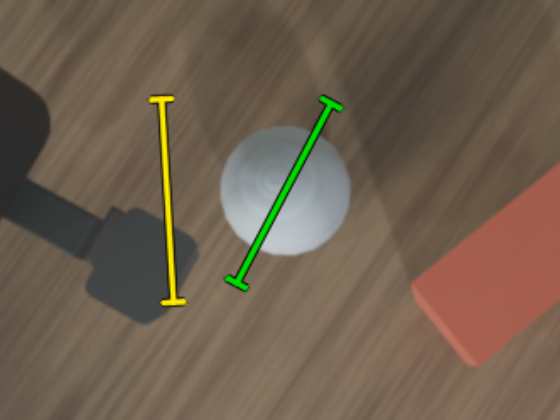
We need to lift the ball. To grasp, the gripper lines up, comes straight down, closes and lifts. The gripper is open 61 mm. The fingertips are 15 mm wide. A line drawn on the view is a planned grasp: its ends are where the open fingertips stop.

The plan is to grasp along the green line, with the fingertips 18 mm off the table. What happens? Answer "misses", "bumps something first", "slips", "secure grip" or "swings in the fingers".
secure grip
